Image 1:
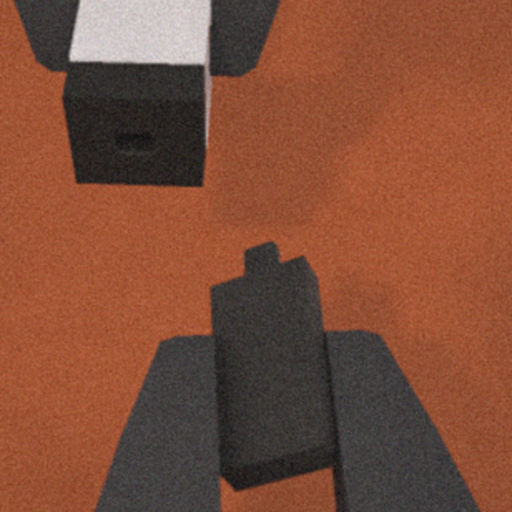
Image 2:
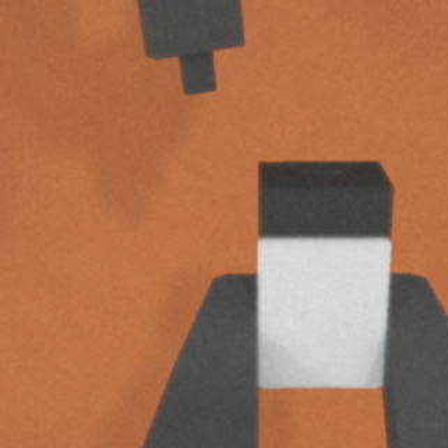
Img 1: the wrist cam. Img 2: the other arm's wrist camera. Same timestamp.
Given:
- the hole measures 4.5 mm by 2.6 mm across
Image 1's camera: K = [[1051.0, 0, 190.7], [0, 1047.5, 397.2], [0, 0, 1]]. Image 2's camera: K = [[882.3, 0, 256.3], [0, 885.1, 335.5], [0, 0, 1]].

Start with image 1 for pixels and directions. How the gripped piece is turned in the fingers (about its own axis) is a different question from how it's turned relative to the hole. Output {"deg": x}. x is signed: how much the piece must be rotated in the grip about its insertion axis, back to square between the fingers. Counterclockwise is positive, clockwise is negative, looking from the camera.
{"deg": -25}
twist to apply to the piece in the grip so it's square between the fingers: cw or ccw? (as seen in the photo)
cw
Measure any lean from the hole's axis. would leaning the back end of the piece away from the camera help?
yes
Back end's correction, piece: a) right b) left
b
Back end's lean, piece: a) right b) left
a
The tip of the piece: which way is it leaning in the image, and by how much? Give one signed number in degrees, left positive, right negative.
5°
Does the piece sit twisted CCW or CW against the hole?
It sits twisted 25° CCW.
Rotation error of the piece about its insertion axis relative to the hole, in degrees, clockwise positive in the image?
-25
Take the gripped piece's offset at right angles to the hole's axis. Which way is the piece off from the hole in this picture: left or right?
right
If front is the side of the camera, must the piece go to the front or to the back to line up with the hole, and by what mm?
To the front, 6 mm.
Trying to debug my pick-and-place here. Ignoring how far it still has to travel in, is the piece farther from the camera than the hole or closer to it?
Farther
